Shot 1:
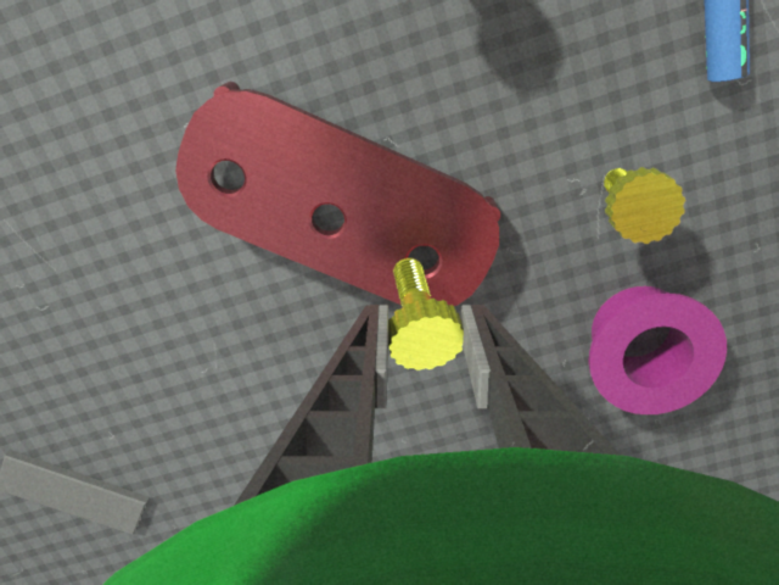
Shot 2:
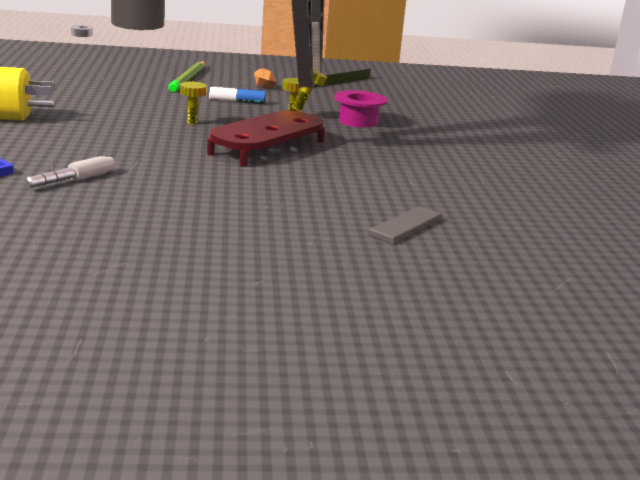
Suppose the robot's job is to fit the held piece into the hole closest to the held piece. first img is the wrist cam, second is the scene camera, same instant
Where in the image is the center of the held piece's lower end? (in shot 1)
(407, 268)

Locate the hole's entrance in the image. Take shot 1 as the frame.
(423, 261)

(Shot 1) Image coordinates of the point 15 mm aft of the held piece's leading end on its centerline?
(417, 306)

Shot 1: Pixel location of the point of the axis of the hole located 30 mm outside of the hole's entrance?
(427, 305)

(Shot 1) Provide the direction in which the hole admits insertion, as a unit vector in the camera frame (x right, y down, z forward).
[0.00, -0.40, 0.92]

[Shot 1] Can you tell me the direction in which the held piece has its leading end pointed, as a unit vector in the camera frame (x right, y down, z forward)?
[-0.16, -0.67, 0.72]

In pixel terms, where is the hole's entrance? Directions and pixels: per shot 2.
(299, 120)

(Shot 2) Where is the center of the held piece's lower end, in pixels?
(297, 109)

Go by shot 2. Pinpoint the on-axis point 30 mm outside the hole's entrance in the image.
(302, 78)

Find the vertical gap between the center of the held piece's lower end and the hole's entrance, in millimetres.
9.1

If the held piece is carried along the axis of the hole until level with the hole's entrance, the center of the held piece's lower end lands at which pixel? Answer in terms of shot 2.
(296, 121)

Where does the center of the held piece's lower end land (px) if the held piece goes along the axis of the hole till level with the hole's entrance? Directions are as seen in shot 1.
(407, 256)

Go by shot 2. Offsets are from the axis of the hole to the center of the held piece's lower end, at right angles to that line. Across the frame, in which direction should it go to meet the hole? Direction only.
right

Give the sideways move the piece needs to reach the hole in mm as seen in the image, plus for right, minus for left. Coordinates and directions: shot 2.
+2.5 mm

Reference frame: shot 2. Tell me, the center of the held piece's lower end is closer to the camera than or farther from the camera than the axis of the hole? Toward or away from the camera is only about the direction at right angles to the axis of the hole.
Closer

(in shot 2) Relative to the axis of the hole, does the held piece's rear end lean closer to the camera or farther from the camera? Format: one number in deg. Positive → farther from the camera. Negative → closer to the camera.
5

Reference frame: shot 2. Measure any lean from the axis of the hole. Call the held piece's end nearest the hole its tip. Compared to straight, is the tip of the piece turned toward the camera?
Yes

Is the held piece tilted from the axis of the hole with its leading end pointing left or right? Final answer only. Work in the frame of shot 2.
Left

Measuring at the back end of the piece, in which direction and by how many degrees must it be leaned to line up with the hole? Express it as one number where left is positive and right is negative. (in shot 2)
+21°
